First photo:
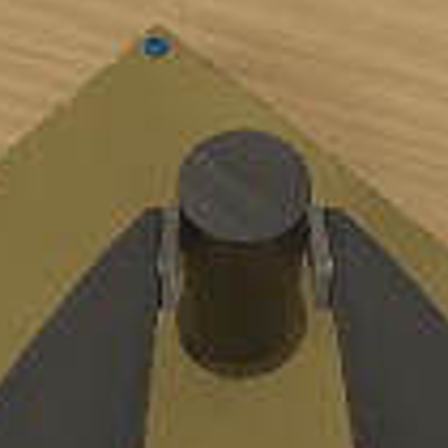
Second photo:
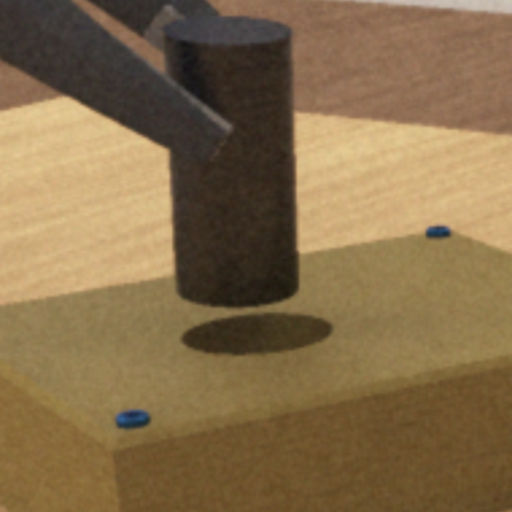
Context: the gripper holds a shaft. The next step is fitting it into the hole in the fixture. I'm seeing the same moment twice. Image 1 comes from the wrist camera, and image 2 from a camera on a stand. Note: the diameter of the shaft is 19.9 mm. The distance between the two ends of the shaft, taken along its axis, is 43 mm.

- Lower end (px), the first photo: [241, 314]
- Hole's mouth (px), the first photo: [241, 317]
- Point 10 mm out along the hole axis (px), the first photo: [239, 296]
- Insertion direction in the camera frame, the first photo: [0.11, 0.43, 0.89]
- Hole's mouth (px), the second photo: [257, 333]
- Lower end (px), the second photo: [237, 287]
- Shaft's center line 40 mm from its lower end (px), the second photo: [228, 49]
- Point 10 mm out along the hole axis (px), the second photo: [252, 275]
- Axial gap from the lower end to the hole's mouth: 7.8 mm
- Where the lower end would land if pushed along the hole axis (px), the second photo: [241, 333]
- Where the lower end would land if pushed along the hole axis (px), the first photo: [242, 330]

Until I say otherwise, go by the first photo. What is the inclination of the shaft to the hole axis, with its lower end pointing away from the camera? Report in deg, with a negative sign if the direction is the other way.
-4

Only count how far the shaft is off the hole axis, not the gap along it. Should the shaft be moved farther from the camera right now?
Yes

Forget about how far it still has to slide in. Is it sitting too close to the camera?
Yes

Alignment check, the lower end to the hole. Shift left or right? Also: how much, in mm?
0.0 mm

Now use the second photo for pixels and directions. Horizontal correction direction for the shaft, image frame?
right

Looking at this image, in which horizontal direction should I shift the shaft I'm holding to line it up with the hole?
To the right.
